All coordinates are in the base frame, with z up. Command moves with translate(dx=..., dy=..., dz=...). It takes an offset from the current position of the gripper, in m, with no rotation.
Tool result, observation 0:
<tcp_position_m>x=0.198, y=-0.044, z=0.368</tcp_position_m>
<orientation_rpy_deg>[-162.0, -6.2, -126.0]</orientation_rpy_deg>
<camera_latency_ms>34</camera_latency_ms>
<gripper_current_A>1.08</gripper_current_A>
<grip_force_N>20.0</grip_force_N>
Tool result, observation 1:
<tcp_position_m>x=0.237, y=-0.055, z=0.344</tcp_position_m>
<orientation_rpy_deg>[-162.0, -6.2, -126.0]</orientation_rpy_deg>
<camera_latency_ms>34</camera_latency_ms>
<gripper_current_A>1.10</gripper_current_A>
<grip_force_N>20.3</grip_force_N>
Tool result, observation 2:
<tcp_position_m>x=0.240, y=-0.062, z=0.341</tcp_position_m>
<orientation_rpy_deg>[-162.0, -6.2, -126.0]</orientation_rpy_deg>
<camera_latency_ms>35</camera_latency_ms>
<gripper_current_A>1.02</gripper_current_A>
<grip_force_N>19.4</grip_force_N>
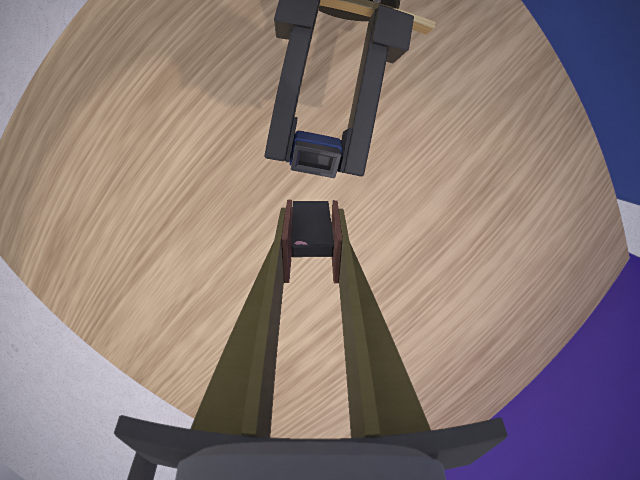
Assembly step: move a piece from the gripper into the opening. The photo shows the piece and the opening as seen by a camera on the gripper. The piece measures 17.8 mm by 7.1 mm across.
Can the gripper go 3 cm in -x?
translate(dx=-0.030, dy=0.000, dz=0.000)
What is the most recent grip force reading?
19.4 N
